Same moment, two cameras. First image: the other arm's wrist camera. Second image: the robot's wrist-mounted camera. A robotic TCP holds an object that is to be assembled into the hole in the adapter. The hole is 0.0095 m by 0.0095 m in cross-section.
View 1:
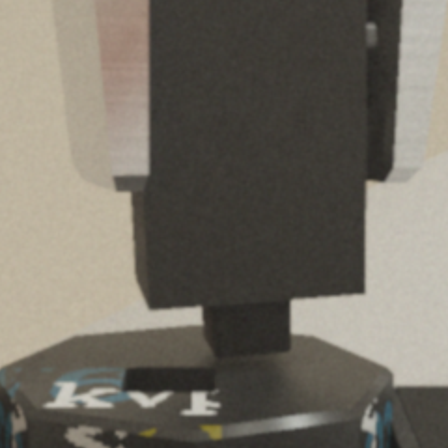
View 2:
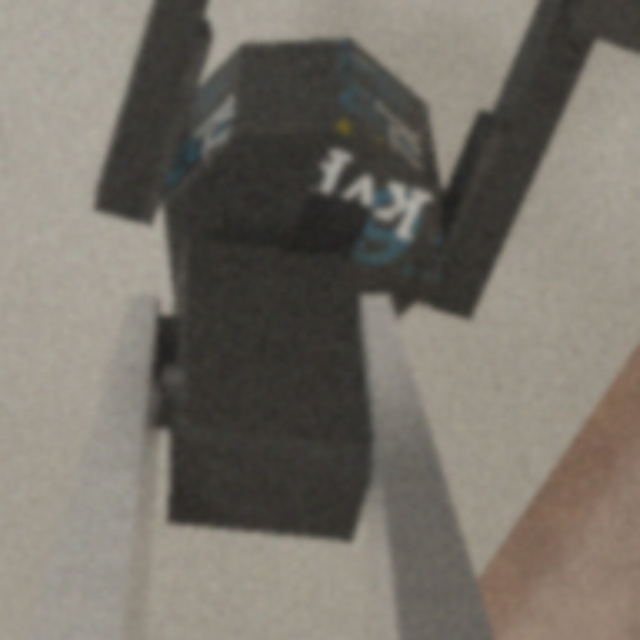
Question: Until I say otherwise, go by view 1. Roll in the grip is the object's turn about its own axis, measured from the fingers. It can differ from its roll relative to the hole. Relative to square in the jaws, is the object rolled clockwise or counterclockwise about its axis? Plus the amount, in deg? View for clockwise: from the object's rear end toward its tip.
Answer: Clockwise, 10 deg

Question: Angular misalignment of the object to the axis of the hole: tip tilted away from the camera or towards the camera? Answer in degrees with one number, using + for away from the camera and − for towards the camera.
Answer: 3

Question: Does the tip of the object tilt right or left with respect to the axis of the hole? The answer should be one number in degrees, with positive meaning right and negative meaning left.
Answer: 2

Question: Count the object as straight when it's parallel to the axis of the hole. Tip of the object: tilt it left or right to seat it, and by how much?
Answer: Left by 2°

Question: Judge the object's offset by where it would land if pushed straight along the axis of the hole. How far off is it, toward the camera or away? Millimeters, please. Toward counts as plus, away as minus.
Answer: -10.2 mm

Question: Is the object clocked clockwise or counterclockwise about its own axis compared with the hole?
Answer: Counterclockwise
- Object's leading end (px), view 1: (245, 344)
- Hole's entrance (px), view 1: (169, 379)
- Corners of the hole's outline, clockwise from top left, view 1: (126, 367), (215, 367), (217, 393), (119, 393)
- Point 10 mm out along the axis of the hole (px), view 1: (169, 282)
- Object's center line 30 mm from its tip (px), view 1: (238, 70)
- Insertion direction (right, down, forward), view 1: [0.00, 0.99, 0.17]
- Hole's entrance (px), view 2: (332, 224)
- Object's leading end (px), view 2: (254, 268)
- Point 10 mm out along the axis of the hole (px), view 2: (335, 264)
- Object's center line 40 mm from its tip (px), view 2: (269, 446)
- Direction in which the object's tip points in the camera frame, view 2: [-0.05, -0.59, 0.80]
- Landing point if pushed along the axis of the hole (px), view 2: (254, 263)
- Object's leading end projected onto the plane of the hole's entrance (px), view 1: (245, 354)

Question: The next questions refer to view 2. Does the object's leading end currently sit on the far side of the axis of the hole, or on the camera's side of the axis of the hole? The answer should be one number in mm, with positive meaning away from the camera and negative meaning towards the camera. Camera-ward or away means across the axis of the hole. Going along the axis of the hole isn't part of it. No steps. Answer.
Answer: 6.4

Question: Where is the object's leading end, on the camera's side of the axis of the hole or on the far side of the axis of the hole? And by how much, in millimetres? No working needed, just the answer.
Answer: Far side, 6.4 mm
